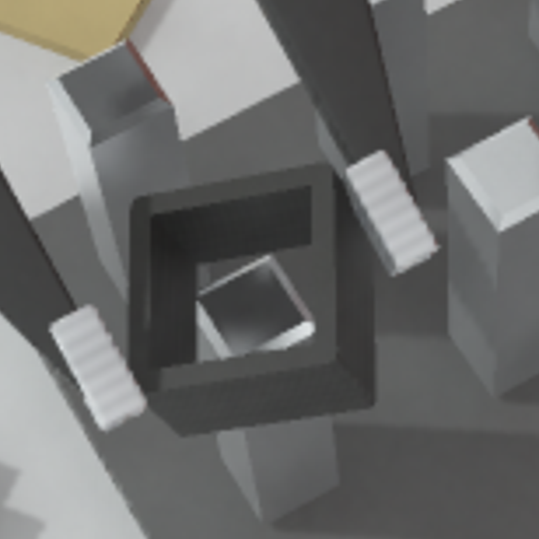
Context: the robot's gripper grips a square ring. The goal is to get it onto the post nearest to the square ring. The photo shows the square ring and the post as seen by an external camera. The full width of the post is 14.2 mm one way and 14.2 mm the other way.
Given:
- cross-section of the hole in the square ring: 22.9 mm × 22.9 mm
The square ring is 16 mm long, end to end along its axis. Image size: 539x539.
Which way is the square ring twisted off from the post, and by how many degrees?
Clockwise, 30°
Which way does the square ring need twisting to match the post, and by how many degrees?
Counterclockwise, 30°
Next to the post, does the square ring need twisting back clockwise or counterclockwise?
counterclockwise
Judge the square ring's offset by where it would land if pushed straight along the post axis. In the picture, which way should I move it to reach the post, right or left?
left
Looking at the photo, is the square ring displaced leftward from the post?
No
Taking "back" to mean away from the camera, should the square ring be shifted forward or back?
back
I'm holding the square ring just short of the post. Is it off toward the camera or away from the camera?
It's off toward the camera.
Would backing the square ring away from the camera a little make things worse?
No
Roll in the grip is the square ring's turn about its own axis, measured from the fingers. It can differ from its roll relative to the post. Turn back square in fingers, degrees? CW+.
-30°
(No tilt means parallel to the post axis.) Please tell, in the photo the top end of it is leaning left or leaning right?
left
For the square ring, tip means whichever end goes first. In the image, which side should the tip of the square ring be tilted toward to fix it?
Left
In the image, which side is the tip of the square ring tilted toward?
Right
